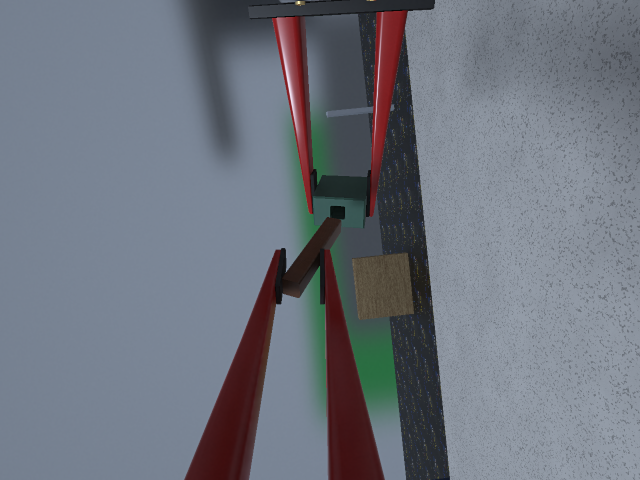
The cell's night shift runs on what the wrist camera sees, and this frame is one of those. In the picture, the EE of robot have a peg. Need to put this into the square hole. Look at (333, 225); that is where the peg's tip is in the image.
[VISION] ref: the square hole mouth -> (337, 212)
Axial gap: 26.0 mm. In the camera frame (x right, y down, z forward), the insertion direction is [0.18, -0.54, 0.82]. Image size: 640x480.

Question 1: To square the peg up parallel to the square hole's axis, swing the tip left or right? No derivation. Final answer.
Left
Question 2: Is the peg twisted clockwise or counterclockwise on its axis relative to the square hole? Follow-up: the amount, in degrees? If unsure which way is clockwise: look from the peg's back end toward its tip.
Clockwise, 2°
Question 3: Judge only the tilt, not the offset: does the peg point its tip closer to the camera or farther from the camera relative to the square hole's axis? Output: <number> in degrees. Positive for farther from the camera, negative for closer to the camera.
-4
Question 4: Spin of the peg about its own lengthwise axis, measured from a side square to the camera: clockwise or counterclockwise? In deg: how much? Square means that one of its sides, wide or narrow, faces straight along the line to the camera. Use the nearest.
Counterclockwise, 28°
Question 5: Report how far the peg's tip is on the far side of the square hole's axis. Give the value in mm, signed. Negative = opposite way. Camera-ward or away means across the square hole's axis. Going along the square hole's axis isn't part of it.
-6.2
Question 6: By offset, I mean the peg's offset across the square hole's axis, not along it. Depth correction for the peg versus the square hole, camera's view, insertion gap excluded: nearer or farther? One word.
farther
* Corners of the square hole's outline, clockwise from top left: (330, 205), (345, 206), (344, 219), (330, 218)
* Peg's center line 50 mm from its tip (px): (297, 278)
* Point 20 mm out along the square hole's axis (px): (333, 228)
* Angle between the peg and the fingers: 22°
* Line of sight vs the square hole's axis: 29°
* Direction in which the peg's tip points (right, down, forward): [0.37, -0.52, 0.77]
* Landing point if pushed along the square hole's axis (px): (339, 204)
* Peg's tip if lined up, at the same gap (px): (331, 233)
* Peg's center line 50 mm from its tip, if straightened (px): (317, 280)
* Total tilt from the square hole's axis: 11°
